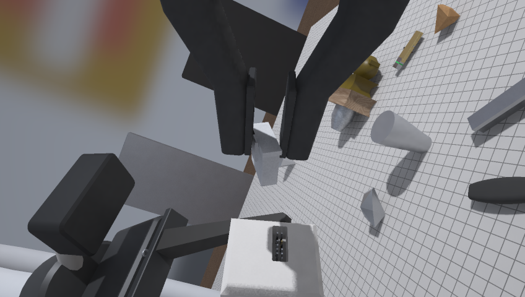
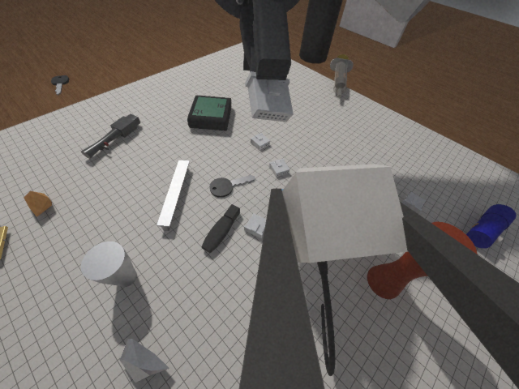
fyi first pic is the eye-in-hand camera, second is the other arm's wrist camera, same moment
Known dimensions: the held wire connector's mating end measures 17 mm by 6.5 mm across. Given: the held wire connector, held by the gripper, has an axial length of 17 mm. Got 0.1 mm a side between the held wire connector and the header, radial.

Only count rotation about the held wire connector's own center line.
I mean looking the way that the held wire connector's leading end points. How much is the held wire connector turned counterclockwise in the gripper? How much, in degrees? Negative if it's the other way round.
+17
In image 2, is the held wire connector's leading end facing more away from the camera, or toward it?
toward
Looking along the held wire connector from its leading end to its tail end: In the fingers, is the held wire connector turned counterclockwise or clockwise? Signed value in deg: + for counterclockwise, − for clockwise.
-17
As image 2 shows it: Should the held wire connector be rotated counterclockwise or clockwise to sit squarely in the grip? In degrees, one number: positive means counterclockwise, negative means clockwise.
+17
